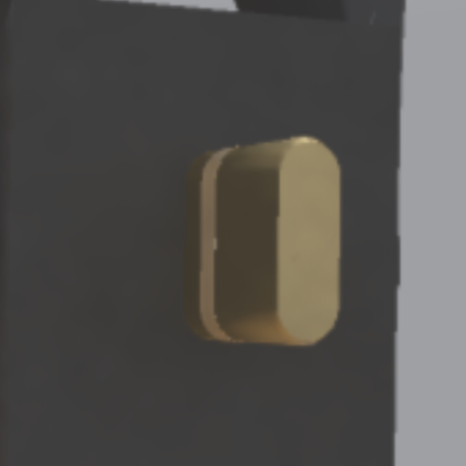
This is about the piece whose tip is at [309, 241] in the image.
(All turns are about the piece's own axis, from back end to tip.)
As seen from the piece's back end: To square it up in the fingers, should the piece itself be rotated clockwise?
No
